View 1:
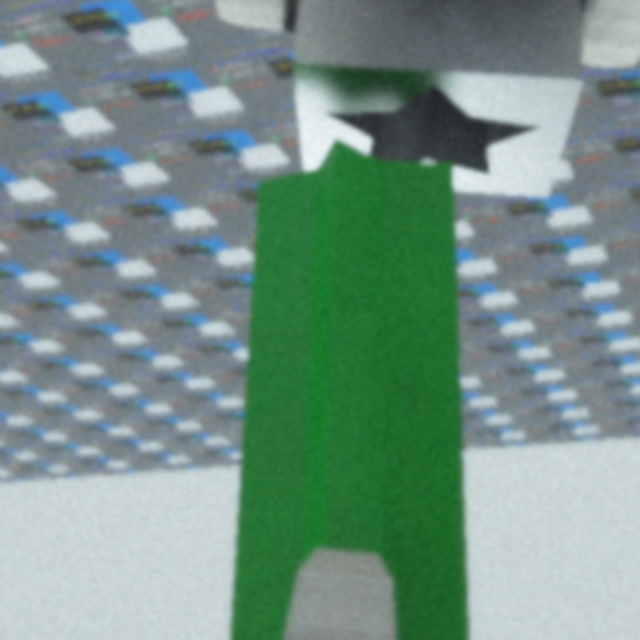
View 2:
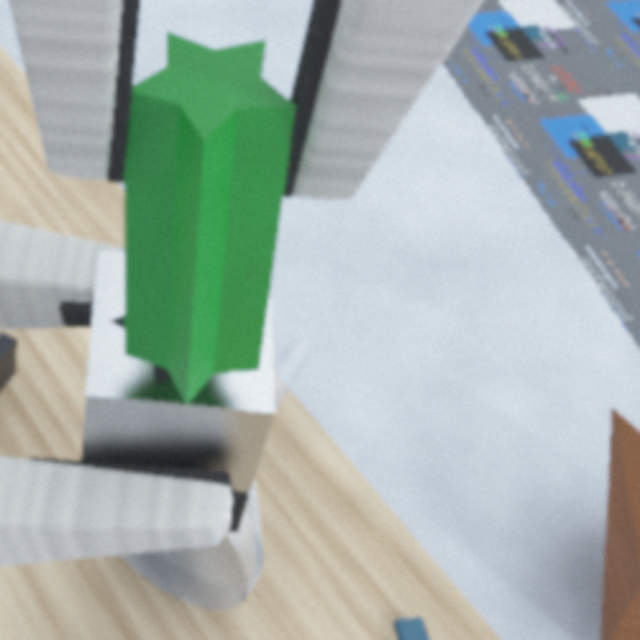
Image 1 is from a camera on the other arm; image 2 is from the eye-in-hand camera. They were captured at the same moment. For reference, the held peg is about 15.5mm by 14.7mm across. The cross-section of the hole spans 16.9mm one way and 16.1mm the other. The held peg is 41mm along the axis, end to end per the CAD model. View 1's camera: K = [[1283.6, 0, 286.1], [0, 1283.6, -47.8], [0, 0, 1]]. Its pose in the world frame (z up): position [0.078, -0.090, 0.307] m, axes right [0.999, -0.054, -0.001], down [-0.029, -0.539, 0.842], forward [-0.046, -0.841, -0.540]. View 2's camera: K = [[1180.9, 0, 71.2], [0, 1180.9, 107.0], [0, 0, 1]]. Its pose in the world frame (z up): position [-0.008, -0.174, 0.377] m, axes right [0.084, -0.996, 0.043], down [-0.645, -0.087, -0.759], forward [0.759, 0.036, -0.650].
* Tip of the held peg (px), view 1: (361, 185)
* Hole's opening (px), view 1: (430, 135)
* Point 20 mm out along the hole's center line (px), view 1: (420, 393)
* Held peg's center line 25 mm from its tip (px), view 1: (357, 526)
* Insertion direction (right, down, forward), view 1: [0.10, -0.84, 0.54]
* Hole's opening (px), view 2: (182, 327)
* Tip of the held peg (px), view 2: (193, 345)
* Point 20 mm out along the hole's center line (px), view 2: (200, 224)
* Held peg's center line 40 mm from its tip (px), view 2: (210, 85)
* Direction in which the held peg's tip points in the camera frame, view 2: [0.03, 0.74, 0.68]
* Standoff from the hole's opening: 0.0043 m
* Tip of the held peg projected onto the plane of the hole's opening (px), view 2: (189, 365)
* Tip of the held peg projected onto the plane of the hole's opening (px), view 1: (365, 136)
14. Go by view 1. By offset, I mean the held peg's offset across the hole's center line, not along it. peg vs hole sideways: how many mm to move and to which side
5.2 mm, right
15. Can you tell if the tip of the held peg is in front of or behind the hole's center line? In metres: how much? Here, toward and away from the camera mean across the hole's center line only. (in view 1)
Behind, 0.0010 m
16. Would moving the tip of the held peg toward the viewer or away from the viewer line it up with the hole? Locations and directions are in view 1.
Toward
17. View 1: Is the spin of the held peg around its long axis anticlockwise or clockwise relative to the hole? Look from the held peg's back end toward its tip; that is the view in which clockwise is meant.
Anticlockwise
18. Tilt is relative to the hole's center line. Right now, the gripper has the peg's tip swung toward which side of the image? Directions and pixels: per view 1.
Left
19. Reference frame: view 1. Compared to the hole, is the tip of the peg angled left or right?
Left.
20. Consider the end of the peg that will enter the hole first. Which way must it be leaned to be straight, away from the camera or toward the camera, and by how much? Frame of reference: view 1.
Toward the camera, 4°
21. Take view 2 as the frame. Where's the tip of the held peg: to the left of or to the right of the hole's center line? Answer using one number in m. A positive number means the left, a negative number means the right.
-0.0016
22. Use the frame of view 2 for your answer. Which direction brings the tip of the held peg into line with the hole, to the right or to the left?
Left
